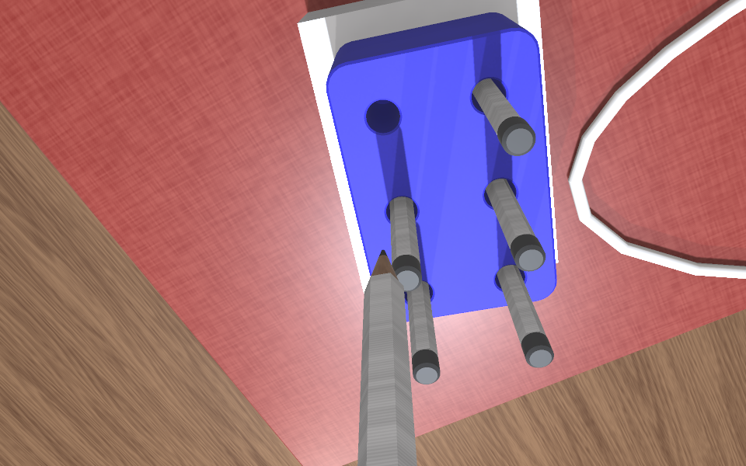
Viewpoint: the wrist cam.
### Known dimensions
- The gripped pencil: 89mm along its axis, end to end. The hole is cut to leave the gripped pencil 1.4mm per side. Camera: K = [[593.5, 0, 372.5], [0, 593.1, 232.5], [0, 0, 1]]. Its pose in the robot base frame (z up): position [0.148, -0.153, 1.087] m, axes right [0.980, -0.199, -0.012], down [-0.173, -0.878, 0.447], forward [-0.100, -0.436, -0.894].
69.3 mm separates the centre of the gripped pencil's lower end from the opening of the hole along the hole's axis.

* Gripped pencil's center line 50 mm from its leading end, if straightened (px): (384, 389)
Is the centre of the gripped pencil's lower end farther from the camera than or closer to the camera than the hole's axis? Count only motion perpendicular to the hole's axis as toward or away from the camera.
Farther
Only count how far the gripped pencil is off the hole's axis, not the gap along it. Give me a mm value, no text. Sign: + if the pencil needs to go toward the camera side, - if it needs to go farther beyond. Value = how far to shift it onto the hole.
14.5
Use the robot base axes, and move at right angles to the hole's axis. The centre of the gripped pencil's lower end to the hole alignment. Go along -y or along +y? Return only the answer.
+y
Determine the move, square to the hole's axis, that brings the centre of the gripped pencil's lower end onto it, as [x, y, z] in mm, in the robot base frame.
[3.0, 14.2, 0.0]
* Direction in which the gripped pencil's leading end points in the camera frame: [0.01, -0.45, 0.89]
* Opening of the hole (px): (383, 117)
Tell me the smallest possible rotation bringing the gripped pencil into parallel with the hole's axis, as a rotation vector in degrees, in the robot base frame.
[0, 0, 0]
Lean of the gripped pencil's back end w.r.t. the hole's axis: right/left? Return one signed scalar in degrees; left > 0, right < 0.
0
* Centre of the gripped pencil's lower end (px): (383, 251)
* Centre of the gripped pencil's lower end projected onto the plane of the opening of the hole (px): (382, 157)
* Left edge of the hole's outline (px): (366, 117)
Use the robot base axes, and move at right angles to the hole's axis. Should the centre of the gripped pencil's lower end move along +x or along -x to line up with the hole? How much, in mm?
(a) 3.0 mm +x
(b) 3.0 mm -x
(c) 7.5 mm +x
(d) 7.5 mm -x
a
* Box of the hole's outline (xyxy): [366, 100, 400, 133]
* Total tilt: 0°
